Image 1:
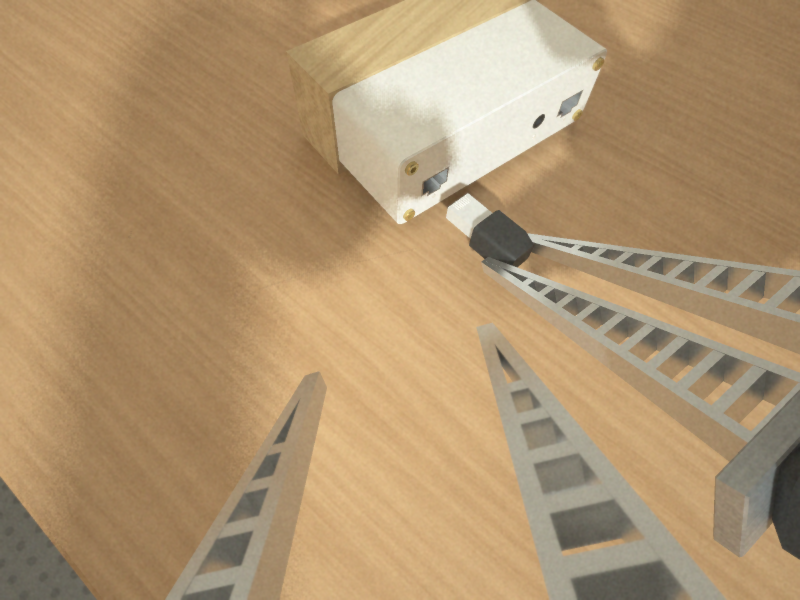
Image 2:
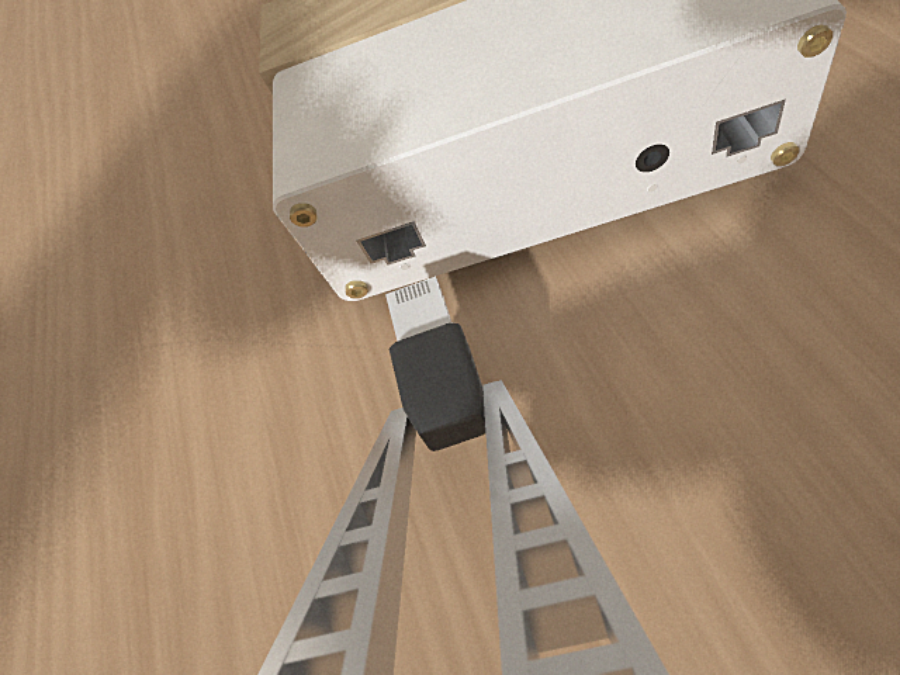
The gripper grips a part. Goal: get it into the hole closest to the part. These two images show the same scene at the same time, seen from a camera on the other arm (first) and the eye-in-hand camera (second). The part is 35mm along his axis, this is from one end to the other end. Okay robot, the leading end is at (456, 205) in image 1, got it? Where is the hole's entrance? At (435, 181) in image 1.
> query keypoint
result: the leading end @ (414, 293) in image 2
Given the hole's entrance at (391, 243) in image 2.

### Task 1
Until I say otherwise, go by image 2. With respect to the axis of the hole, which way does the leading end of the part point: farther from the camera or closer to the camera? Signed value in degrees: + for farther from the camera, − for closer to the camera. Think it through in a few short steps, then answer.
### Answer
If it were straight, the part would be seen about 52° from end-on
It's seen about 51° from end-on
Its back end leans 52 - 51 = 1° closer to the camera, so its leading end points farther from the camera
Answer: 1
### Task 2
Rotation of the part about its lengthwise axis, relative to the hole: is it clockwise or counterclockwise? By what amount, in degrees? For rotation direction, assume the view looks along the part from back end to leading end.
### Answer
3 deg clockwise
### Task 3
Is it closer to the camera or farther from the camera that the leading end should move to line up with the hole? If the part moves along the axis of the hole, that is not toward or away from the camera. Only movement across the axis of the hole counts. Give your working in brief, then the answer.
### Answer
Image 2: leading end at (414, 293), hole at (391, 243)
Image 1: leading end at (456, 205), hole at (435, 181)
Let g be the gap along the axis, d the offset away from image 2's camera, and s the offset to the right in image 2
s ≈ 3.3 mm
In image 2 it looks 11.5 mm out along the axis: 0.73 g + 0.68 d - 0.01 s = 11.5
In image 1 it looks 0.7 mm across the axis (down is positive): 0.72 d - 0.69 s = 0.7
Solving: g = 11.9 mm, d = 4.1 mm
Answer: Closer
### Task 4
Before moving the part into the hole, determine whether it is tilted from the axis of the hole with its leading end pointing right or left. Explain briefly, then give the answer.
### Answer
Leading end at (414, 293)
30 mm back along its center line: (447, 409)
If it were straight, that would be at (434, 413)
The difference has a component of 13.8 px right
At about 5.15 px/mm, that's 13.8 / 5.15 = 2.7 mm
Its back end leans asin(2.7 / 30) = 5° that way, so its leading end points left
Answer: Left
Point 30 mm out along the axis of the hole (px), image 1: (483, 229)
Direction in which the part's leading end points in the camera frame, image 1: [-0.67, -0.65, 0.34]
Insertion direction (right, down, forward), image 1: [-0.60, -0.71, 0.37]
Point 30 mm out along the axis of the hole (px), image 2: (407, 353)
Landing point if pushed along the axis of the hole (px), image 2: (407, 253)
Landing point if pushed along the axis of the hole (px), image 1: (438, 187)
